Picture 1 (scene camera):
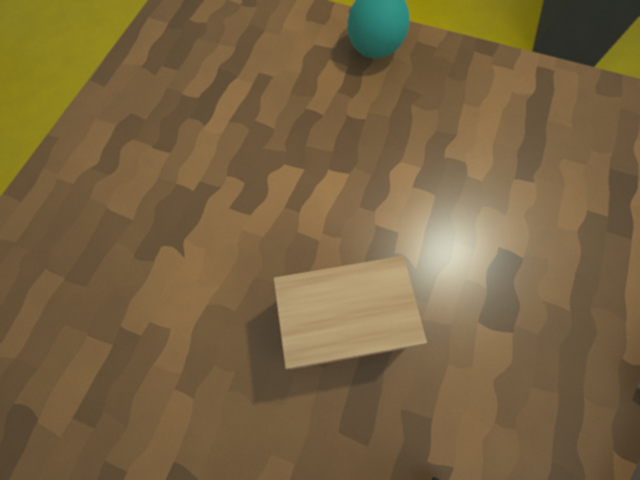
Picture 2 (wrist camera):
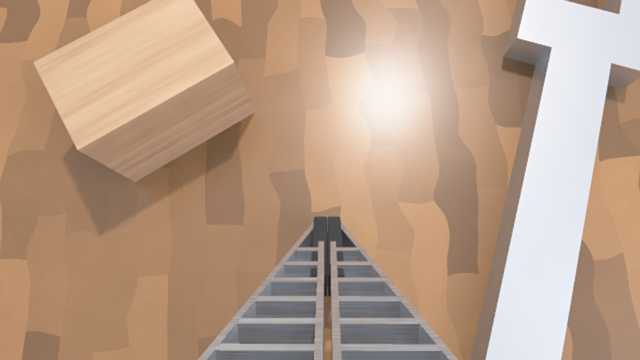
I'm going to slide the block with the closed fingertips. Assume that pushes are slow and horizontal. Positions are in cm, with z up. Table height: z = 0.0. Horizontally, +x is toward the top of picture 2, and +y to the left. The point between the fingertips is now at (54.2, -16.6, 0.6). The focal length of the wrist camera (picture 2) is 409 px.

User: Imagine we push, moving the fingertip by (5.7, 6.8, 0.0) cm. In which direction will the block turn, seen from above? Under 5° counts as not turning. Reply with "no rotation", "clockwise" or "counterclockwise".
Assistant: counterclockwise

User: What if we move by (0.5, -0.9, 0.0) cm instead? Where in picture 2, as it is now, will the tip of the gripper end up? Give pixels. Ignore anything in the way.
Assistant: (349, 213)
